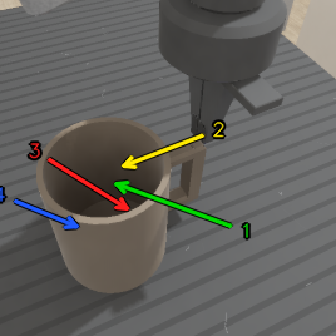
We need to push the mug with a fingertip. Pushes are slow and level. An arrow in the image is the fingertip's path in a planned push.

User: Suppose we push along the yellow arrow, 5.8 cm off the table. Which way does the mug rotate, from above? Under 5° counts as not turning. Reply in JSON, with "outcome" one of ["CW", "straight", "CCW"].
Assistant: {"outcome": "CCW"}
